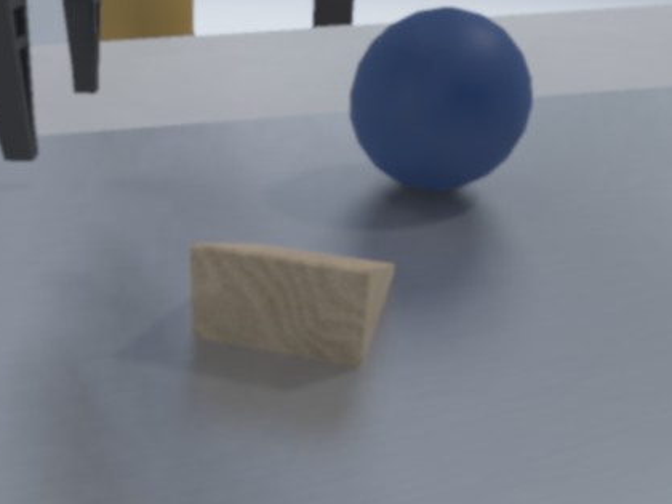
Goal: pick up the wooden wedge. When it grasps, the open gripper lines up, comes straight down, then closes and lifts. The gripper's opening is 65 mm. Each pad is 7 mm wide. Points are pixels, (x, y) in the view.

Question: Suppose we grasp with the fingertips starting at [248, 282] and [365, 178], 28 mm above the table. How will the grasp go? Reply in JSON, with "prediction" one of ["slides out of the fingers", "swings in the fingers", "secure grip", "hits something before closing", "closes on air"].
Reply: {"prediction": "closes on air"}
